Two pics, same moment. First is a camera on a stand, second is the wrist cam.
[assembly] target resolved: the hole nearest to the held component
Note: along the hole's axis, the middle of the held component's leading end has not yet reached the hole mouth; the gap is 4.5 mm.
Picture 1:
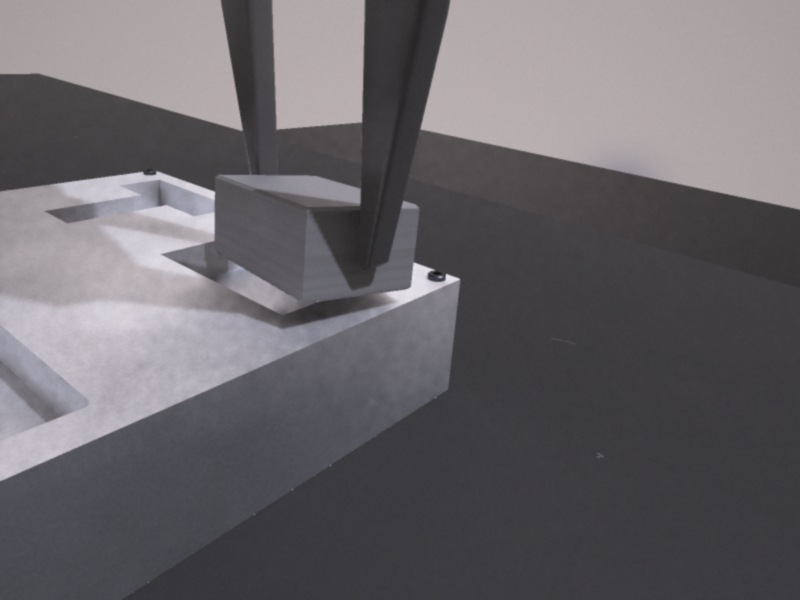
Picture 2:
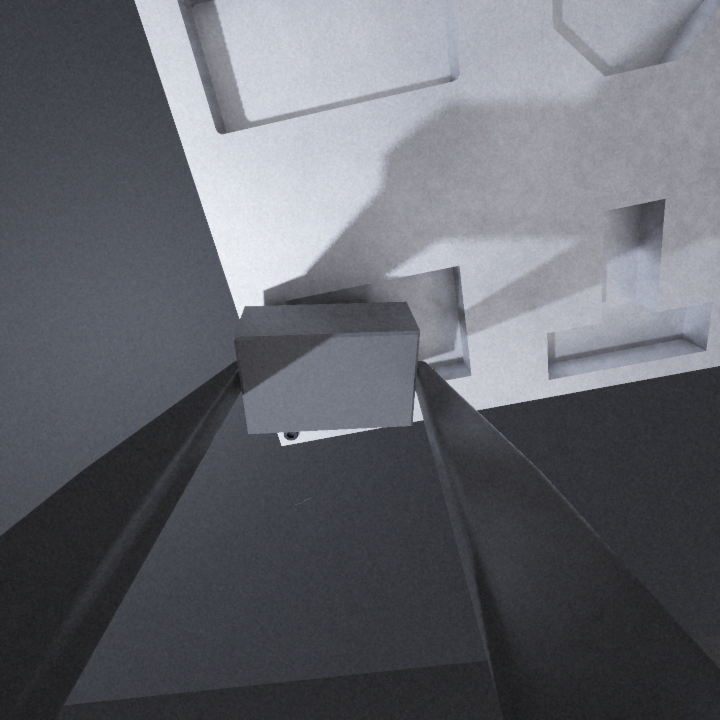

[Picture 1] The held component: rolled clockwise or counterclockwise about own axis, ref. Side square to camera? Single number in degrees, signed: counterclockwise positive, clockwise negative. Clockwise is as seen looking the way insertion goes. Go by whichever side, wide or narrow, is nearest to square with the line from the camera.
31
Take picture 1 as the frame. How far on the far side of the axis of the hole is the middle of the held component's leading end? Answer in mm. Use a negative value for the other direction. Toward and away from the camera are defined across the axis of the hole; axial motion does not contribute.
-16.5
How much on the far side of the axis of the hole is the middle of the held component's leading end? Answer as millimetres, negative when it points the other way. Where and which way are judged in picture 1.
-16.5
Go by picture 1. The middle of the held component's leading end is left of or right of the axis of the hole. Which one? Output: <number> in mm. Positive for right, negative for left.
10.9
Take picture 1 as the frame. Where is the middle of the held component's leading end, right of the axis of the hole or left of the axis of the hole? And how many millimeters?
Right, 10.9 mm
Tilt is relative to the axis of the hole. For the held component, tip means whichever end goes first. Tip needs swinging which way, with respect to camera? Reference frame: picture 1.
Away from the camera.
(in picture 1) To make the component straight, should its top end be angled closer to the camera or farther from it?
It should be angled closer to the camera.
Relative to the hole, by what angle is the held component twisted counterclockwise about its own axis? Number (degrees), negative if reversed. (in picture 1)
-11
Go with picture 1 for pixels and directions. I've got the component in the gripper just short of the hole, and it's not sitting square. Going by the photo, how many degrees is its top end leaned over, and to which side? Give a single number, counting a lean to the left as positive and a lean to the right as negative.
-3°
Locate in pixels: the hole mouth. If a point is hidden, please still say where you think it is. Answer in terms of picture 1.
(272, 264)
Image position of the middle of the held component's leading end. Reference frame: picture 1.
(307, 270)
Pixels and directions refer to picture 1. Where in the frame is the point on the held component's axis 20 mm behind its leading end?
(311, 204)
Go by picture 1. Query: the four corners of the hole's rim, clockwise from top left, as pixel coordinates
(159, 254), (264, 228), (387, 275), (282, 315)
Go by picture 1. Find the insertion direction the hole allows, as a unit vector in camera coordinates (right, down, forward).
[-0.06, 0.91, 0.41]
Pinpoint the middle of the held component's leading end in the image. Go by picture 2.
(328, 349)
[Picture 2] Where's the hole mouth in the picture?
(382, 339)
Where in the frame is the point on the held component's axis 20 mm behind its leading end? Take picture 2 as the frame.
(329, 378)
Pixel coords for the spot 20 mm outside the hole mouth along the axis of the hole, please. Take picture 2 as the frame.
(386, 362)
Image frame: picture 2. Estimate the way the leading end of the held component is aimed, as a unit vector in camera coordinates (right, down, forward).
[-0.09, -0.49, 0.87]
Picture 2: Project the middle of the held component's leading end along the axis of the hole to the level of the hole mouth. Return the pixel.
(328, 344)
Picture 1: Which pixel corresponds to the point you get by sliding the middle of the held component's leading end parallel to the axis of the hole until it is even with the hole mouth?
(307, 284)
